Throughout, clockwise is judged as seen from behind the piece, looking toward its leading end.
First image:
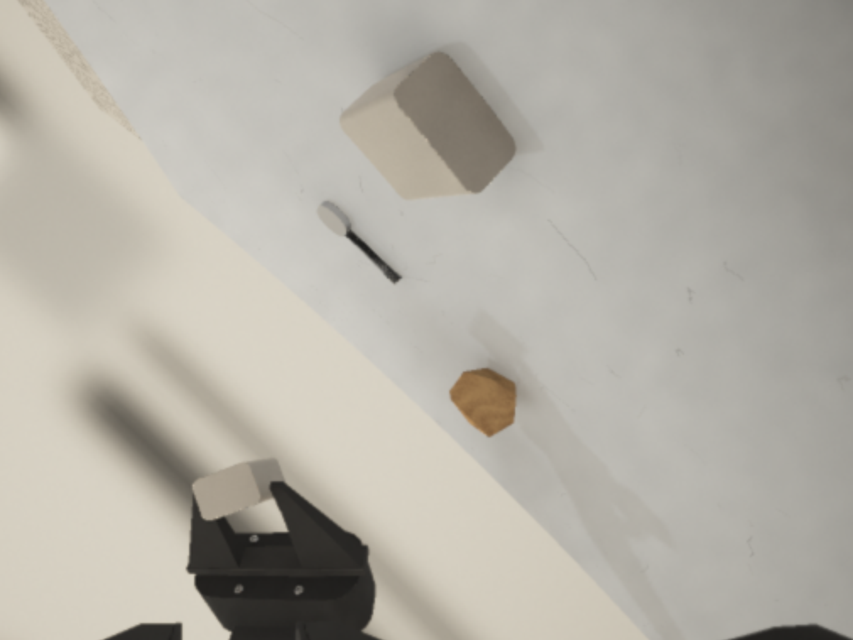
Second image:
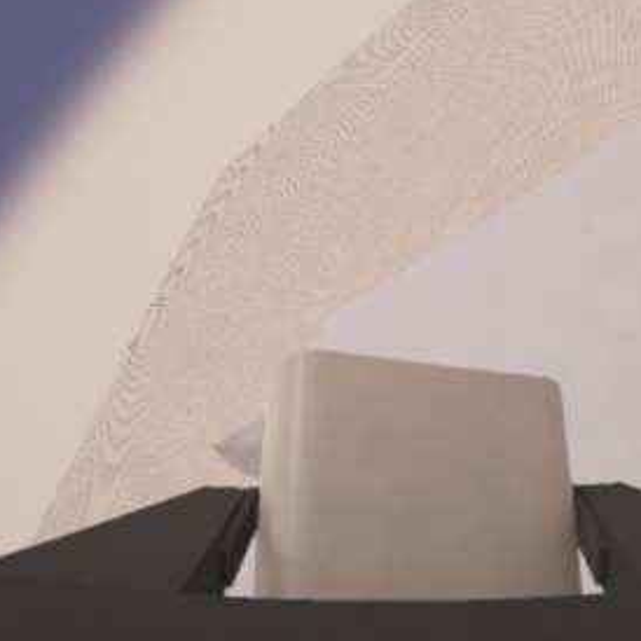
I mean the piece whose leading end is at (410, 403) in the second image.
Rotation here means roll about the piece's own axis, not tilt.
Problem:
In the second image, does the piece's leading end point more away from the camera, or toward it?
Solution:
Away

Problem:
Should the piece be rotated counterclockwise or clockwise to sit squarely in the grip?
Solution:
Counterclockwise

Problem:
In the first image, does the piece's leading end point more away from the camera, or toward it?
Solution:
Toward
